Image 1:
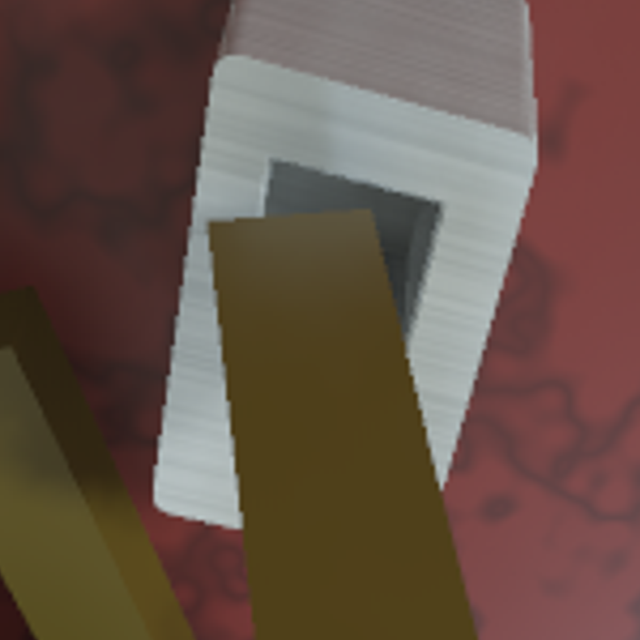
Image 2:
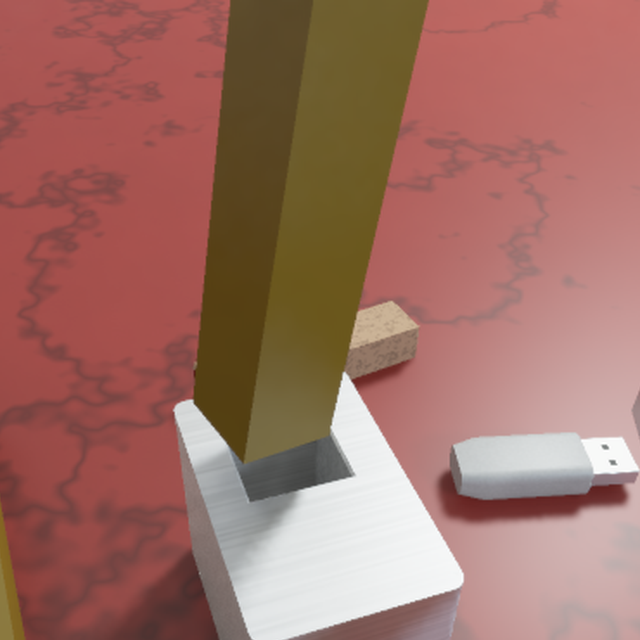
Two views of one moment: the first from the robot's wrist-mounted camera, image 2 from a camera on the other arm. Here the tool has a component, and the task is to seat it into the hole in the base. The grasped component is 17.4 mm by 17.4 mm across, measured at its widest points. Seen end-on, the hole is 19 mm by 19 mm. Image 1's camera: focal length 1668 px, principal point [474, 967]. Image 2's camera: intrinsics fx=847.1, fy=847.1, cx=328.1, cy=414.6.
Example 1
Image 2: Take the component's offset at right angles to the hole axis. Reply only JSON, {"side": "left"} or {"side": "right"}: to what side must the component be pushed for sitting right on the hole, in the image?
{"side": "right"}

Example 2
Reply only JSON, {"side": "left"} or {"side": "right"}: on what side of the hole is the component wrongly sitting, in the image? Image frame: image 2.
{"side": "left"}

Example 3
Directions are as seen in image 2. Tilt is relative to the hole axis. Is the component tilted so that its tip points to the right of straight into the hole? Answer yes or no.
no

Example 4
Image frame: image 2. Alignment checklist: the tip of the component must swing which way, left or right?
right

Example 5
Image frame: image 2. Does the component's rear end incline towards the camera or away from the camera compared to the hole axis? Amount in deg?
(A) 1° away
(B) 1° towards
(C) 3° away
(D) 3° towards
C

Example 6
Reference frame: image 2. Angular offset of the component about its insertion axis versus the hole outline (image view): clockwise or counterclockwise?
counterclockwise

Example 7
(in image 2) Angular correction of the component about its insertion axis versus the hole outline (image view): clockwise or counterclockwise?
clockwise

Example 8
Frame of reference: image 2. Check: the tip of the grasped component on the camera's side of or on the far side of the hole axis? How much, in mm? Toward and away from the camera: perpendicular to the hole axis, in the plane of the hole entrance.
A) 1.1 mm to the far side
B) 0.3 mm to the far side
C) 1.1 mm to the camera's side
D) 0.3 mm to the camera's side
C
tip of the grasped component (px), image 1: [295, 293]
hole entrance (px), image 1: [339, 265]
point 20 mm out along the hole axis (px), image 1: [329, 353]
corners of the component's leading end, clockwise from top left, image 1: [206, 220], [370, 208], [377, 359], [225, 372]
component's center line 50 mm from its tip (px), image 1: [344, 569]
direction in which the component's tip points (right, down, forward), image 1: [-0.16, -0.76, 0.63]
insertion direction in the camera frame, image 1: [0.00, -0.75, 0.66]
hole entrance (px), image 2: [285, 450]
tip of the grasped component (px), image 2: [260, 419]
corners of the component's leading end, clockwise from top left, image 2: [192, 402], [275, 379], [329, 435], [243, 464]
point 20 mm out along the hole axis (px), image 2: [284, 366]
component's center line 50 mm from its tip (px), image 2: [305, 142]
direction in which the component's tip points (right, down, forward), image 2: [-0.17, 0.77, 0.62]
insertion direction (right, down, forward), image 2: [-0.03, 0.74, 0.68]
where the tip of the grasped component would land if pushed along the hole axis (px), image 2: [262, 455]
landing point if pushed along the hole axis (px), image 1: [301, 254]
